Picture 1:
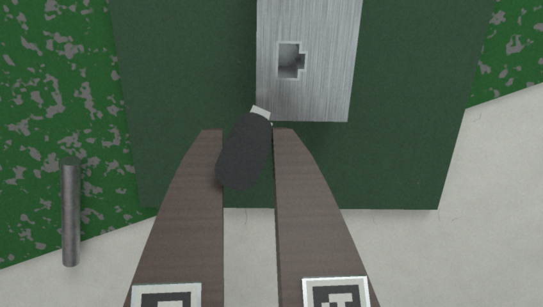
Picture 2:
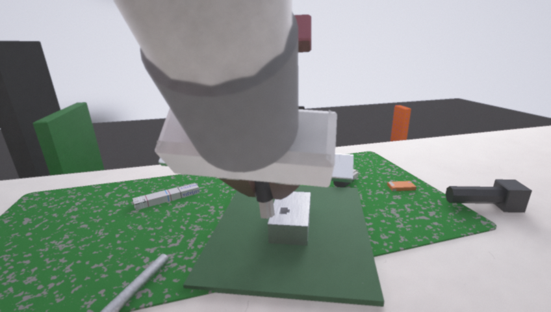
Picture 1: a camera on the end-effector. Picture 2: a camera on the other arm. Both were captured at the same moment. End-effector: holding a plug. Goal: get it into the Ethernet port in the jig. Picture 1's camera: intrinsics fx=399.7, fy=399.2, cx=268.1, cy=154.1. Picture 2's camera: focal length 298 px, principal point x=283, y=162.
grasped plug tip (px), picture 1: x=255, y=123
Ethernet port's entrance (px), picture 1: x=288, y=61
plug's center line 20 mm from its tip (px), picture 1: x=248, y=141
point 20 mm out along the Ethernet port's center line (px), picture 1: x=292, y=79
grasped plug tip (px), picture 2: x=267, y=215
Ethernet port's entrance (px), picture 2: x=283, y=210
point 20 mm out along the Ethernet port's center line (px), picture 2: x=283, y=191
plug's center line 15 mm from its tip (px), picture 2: x=265, y=199
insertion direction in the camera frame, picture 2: [0.02, 0.93, 0.37]
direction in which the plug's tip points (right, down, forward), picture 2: [0.10, 0.96, 0.25]
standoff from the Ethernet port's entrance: 6.9 mm
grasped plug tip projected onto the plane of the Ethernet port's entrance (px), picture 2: x=268, y=222
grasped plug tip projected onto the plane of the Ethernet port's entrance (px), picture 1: x=255, y=115

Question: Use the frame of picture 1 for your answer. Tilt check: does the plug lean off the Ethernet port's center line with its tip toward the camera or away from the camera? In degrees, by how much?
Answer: away, 7.5°

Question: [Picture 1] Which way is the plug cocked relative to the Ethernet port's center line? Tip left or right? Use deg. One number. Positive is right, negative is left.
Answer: 5.1

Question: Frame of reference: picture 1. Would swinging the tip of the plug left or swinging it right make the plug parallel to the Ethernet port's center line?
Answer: left

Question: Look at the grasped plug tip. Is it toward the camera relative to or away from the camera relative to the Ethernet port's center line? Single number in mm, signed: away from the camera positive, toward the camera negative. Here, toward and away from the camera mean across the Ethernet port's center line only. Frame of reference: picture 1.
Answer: 19.2

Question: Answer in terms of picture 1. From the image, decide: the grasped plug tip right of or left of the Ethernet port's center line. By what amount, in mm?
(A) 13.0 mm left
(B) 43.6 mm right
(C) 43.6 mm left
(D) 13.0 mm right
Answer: A

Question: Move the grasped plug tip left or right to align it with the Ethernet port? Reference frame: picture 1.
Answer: right

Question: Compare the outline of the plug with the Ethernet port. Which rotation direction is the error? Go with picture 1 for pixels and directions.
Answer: Clockwise

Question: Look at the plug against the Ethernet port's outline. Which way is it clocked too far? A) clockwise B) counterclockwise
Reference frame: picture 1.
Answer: A
